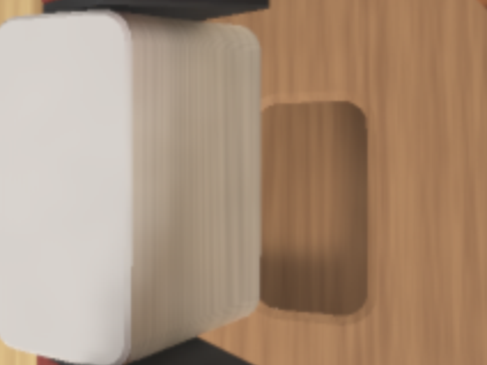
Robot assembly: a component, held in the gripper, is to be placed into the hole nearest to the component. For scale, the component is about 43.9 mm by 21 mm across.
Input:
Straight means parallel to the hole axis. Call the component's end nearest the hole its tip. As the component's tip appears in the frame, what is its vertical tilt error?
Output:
Tip tilted up
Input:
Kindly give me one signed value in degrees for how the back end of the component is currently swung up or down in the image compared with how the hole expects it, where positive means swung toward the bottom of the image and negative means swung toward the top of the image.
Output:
+8°
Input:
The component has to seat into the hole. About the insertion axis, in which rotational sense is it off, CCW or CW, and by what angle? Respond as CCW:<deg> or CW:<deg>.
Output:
CW:3
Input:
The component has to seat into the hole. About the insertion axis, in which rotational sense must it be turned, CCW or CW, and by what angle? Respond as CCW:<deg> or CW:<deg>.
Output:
CCW:3
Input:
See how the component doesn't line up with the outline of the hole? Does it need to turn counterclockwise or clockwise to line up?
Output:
counterclockwise
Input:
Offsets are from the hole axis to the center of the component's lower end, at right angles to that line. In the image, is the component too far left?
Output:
No
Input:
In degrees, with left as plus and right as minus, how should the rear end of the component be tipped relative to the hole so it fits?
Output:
-6°
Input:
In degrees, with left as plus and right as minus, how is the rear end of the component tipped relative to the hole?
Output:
+6°
